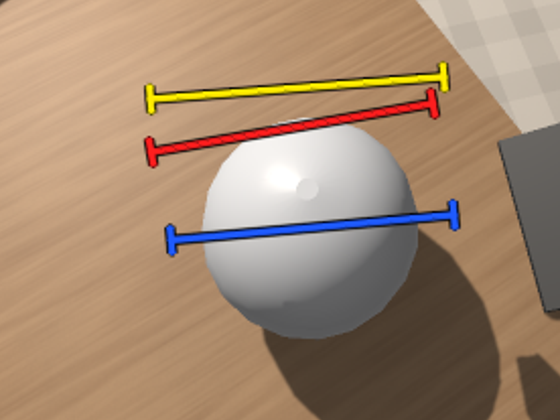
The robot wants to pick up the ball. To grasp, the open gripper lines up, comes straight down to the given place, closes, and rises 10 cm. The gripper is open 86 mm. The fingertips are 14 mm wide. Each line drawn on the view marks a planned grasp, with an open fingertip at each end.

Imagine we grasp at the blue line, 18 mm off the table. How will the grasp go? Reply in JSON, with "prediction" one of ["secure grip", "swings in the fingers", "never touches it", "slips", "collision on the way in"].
{"prediction": "secure grip"}
